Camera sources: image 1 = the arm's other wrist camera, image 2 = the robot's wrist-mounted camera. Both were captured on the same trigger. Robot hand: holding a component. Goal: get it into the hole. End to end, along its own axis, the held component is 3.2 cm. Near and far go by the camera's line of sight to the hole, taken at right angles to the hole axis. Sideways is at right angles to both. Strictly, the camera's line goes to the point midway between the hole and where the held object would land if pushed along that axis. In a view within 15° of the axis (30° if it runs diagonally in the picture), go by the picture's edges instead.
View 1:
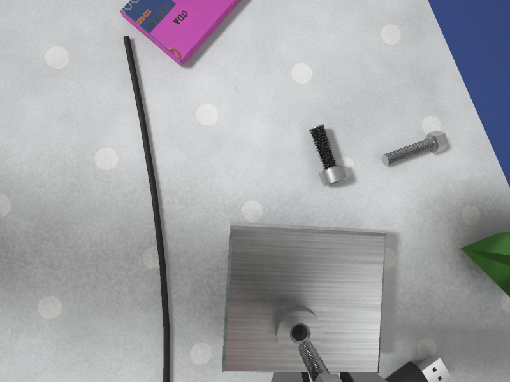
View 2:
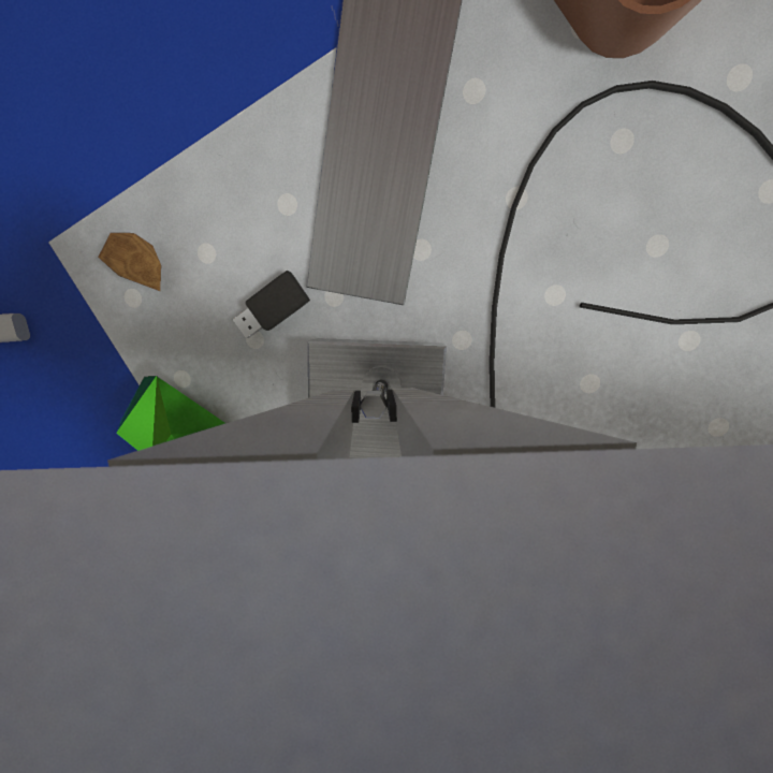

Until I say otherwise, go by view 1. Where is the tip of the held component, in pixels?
[306, 347]
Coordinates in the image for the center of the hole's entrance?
[300, 333]
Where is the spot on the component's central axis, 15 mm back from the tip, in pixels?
[317, 369]
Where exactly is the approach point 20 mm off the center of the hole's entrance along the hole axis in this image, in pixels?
[313, 358]
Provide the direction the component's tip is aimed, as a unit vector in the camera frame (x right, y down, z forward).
[-0.10, 0.01, 0.99]
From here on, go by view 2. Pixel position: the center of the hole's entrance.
[381, 386]
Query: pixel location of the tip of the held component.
[379, 388]
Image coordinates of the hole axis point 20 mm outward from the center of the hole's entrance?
[377, 396]
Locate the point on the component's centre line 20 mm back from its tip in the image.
[375, 399]
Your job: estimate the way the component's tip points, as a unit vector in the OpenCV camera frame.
[0.08, -0.22, 0.97]
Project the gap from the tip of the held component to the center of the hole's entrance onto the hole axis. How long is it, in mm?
9.9 mm
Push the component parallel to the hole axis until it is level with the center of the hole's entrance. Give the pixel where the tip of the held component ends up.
[381, 384]
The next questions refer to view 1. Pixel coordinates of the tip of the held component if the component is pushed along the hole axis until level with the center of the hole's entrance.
[300, 336]
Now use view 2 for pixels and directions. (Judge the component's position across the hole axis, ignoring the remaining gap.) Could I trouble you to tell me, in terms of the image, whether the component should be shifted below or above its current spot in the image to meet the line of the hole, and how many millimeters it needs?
Below, 1.0 mm
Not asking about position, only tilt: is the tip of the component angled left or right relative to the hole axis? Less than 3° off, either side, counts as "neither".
neither
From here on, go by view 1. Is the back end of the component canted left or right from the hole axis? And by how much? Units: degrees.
0.0°
